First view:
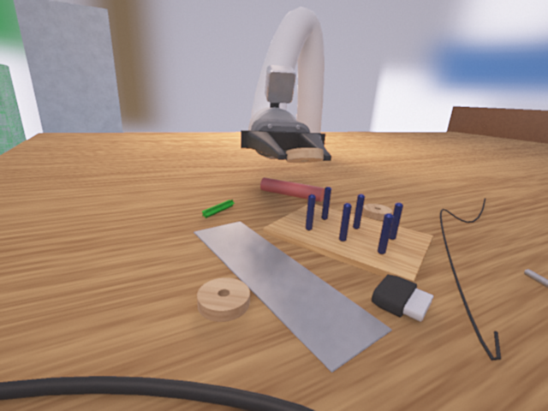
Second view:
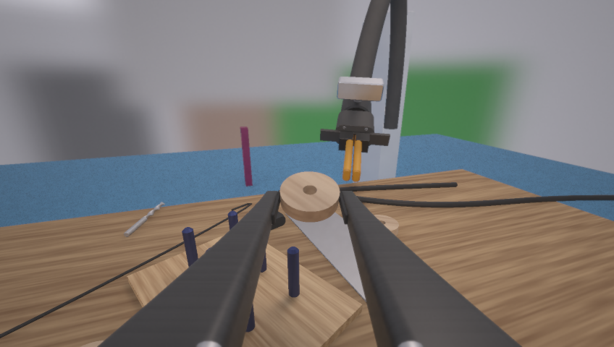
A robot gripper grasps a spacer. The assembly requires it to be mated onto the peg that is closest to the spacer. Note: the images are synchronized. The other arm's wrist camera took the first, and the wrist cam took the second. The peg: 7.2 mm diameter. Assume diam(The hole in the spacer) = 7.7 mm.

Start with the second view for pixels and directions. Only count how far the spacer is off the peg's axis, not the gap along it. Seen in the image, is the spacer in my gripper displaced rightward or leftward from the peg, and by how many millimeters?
Rightward, 10 mm
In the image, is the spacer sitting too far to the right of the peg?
Yes
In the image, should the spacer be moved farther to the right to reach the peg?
No
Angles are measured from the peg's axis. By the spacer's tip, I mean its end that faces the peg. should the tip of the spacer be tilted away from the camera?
no
